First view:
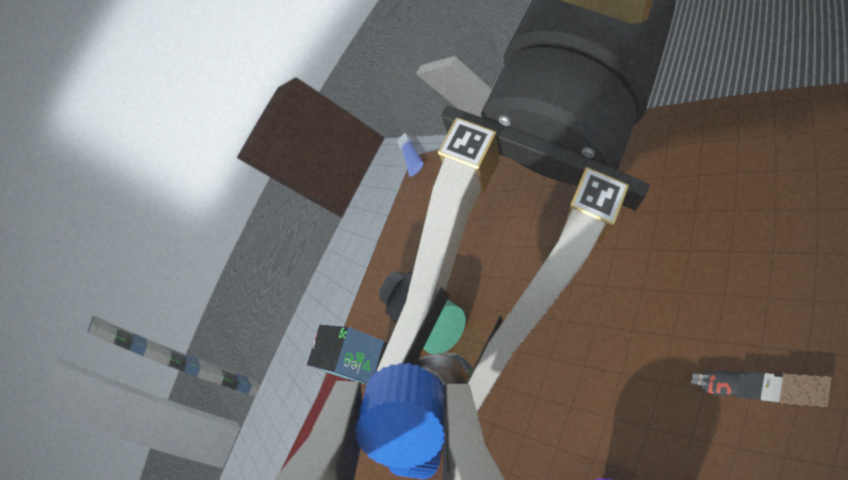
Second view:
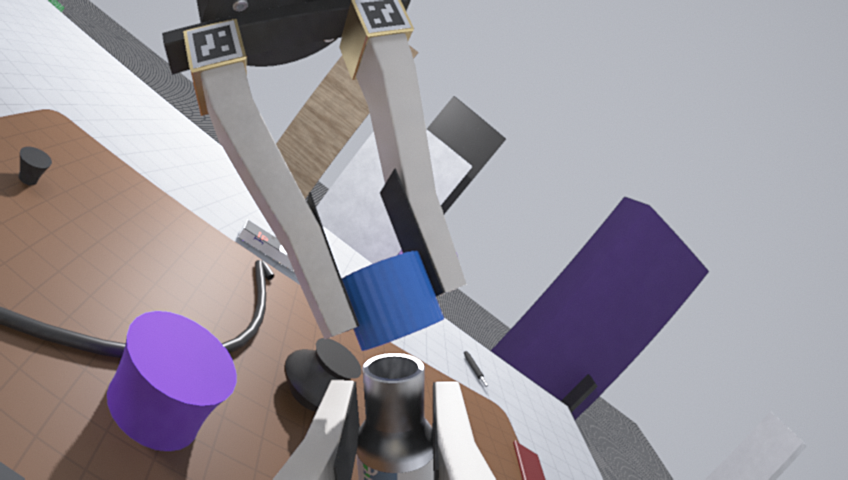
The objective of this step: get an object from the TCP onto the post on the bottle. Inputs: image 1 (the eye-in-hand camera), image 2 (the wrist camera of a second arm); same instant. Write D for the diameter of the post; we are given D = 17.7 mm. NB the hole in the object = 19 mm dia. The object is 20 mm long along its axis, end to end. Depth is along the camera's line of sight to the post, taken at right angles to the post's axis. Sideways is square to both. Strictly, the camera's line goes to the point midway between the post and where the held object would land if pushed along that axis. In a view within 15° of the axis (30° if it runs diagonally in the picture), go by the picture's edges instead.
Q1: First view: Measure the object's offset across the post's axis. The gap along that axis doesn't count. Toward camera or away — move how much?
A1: 2.8 mm toward the camera.
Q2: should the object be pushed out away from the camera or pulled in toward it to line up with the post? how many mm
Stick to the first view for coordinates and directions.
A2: pulled in toward the camera, 2.8 mm
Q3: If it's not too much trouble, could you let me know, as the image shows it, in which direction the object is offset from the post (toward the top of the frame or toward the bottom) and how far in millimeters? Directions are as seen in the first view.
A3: Toward the top of the frame, 1.5 mm
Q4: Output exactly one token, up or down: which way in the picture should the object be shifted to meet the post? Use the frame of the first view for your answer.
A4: down
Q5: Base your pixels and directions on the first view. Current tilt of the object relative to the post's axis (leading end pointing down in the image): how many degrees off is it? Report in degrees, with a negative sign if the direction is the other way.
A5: -29.0
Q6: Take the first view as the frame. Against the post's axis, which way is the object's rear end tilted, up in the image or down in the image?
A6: down
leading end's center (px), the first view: [403, 396]
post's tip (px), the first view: [420, 393]
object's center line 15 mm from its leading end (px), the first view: [400, 425]
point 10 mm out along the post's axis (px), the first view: [413, 397]
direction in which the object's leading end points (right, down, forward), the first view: [0.02, -0.26, 0.96]
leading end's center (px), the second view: [403, 335]
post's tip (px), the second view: [393, 366]
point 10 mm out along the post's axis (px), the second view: [392, 334]
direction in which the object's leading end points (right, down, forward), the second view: [0.37, 0.92, -0.13]
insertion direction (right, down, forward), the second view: [0.00, 0.98, 0.21]
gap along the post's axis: 9.4 mm
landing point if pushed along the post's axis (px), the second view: [403, 364]
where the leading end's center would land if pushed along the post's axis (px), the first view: [411, 393]
